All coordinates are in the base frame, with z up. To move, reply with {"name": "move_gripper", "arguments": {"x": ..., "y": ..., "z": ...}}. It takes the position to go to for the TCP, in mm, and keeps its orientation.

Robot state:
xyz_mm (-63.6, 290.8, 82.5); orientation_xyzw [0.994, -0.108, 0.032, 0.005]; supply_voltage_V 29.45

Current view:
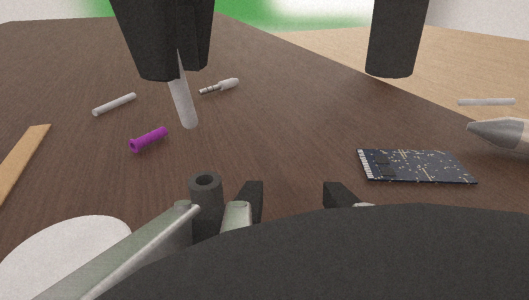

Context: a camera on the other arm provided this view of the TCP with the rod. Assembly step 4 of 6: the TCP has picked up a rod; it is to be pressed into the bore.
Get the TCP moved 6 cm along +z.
{"name": "move_gripper", "arguments": {"x": -63.6, "y": 290.8, "z": 142.5}}
